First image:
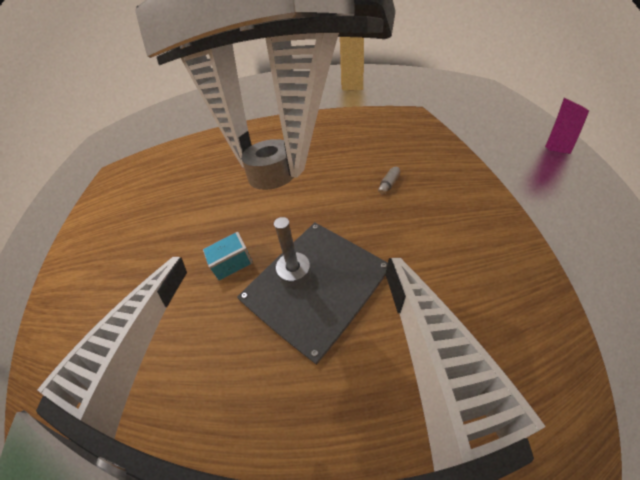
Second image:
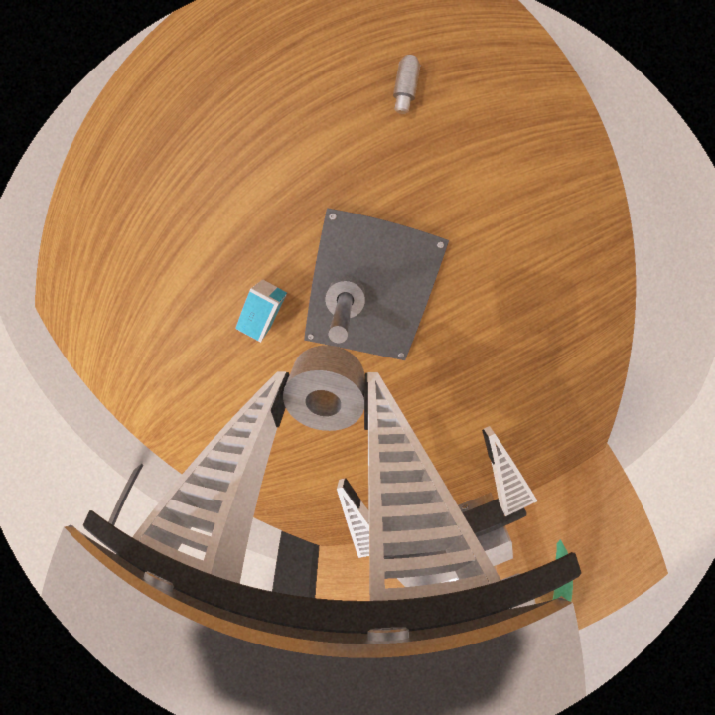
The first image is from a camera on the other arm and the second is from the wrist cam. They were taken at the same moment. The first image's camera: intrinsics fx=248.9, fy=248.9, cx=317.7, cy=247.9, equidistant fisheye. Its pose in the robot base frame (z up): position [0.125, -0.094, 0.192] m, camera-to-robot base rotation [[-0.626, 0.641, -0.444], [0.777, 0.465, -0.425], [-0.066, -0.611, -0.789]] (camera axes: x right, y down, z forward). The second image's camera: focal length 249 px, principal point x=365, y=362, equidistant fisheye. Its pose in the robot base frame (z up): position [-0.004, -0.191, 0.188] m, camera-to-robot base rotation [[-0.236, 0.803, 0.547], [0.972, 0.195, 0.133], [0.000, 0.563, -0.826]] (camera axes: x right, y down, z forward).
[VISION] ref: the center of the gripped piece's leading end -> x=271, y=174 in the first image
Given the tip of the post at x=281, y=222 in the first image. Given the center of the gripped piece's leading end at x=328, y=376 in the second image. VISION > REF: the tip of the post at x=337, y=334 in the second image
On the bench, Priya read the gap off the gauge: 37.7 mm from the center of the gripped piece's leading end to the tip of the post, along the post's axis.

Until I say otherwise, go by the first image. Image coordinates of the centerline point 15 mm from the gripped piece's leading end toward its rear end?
x=266, y=152
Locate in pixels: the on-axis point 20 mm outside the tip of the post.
x=275, y=200
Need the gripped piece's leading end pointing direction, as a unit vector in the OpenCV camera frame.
[0.07, 0.61, 0.79]
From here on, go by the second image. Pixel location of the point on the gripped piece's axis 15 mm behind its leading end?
x=323, y=403
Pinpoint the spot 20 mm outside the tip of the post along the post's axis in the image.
x=333, y=355
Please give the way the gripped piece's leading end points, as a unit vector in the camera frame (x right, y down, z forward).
[0.00, -0.56, 0.83]
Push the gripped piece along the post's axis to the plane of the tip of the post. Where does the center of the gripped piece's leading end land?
x=337, y=331
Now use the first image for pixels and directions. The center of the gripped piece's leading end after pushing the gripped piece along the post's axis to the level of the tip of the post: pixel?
x=282, y=220
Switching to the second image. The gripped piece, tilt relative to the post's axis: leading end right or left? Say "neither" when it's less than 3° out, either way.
neither
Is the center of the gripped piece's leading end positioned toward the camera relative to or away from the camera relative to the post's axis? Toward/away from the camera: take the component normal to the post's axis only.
toward
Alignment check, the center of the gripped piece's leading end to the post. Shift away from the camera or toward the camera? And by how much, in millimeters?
away, 1.9 mm
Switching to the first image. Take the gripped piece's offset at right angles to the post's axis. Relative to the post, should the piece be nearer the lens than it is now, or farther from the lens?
Nearer
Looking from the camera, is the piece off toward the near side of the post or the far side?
Far side
